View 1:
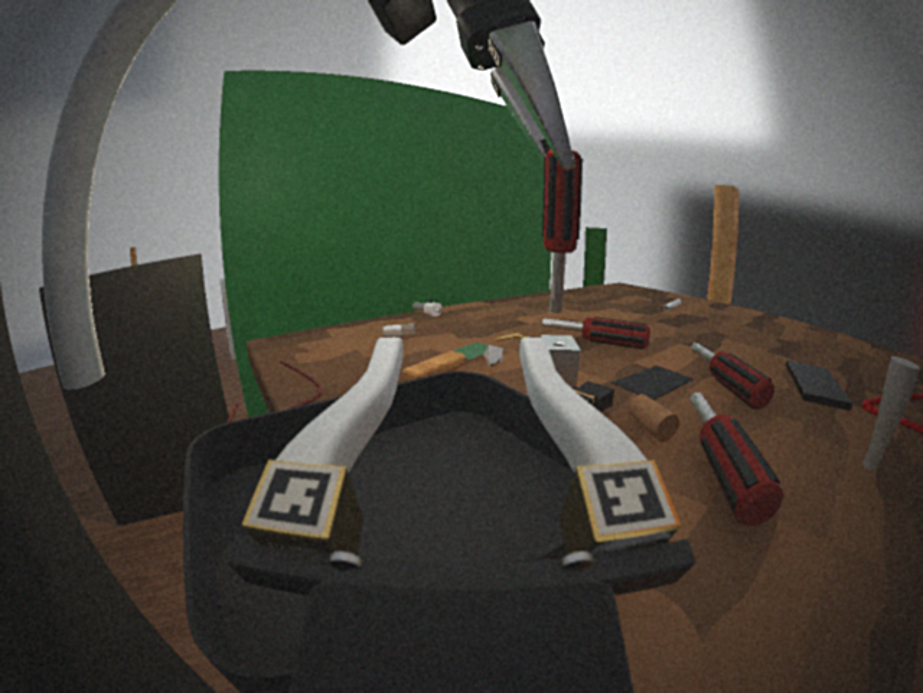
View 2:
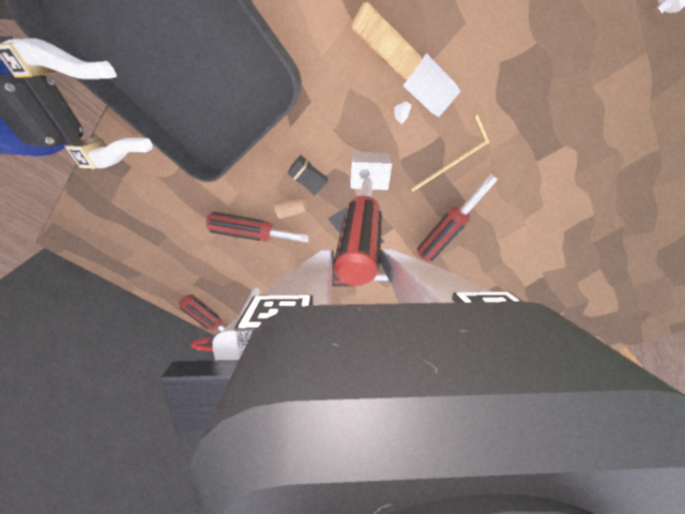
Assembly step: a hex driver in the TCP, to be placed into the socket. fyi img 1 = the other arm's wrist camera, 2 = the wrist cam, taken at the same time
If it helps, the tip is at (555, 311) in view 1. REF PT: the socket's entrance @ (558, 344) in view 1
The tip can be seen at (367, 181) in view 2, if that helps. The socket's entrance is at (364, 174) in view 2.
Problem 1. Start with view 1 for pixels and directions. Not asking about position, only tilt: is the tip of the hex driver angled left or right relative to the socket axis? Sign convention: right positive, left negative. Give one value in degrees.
-1
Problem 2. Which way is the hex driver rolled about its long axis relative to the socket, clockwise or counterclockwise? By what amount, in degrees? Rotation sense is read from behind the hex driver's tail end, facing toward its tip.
counterclockwise, 5°
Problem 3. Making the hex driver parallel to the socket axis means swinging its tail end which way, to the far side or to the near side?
far side
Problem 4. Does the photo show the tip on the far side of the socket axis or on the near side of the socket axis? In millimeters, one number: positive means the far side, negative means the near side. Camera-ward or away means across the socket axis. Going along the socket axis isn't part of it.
0.8
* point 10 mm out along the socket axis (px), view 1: (559, 331)
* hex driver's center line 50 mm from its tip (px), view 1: (560, 245)
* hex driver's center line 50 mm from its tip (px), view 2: (363, 210)
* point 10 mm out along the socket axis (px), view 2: (364, 178)
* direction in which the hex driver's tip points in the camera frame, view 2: [0.13, -0.65, 0.75]
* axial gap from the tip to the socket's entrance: 25.1 mm
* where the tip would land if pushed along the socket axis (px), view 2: (366, 170)
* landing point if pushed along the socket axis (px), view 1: (553, 343)
